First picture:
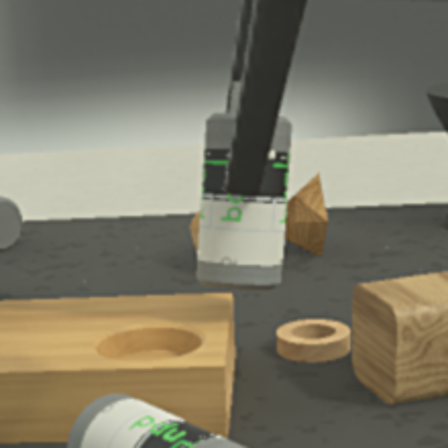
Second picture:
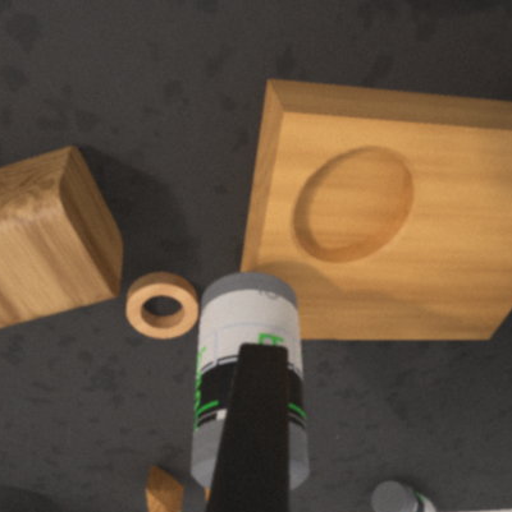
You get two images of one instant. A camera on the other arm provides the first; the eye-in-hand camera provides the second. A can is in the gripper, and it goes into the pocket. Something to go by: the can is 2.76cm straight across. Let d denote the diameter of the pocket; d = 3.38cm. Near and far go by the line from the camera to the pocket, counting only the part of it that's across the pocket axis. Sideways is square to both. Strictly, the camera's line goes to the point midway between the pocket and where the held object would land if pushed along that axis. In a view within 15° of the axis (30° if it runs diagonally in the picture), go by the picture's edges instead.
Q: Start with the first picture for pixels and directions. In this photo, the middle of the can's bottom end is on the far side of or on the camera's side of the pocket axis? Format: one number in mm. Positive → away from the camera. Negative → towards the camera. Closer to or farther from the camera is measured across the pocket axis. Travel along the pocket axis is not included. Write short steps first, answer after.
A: The first picture: leading end at (238, 286), pocket at (148, 341)
The second picture: leading end at (249, 299), pocket at (354, 214)
Let g be the gap along the axis, d the offset away from the first picture's camera, and s the offset to the right in the first picture
s ≈ 29.7 mm
In the first picture it looks 15.8 mm out along the axis: 0.94 g + 0.33 d - 0.02 s = 15.8
In the second picture it looks -35.8 mm across the axis (right is positive): -0.6 d - 0.8 s = -35.8
Solving: g = 10.4 mm, d = 20.1 mm
Answer: +20.1
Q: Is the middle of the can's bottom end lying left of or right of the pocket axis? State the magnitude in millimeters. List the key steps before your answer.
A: Leading end at (238, 286), pocket at (148, 341)
Gap along the axis ≈ 10.1 mm
Pushed straight in, it lands at (239, 315)
Its miss has a component of 91.4 px right
Scale that way ≈ 3.08 px/mm
Offset = 91.4 / 3.08 = 29.7 mm
Answer: right, 29.7 mm
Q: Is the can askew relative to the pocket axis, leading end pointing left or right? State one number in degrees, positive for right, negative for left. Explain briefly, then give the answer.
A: Leading end at (238, 286)
20 mm back along its center line: (242, 224)
If it were straight, that would be at (235, 226)
The difference has a component of 7.1 px right
At about 3.1 px/mm, that's 7.1 / 3.1 = 2.3 mm
Its back end leans asin(2.3 / 20) = 7° that way, so its leading end points left
Answer: -7
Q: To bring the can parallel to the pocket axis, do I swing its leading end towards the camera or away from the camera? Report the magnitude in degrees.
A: away, 12°
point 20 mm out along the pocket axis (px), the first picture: (144, 280)
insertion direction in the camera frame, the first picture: [0.07, 0.92, 0.39]
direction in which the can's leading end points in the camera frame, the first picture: [-0.05, 0.98, 0.20]
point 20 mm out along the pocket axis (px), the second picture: (376, 256)
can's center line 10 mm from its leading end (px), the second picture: (249, 327)
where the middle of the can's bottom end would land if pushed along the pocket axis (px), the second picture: (244, 278)
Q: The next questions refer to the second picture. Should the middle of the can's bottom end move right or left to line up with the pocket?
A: right
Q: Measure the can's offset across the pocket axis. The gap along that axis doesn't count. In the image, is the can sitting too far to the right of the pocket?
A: No
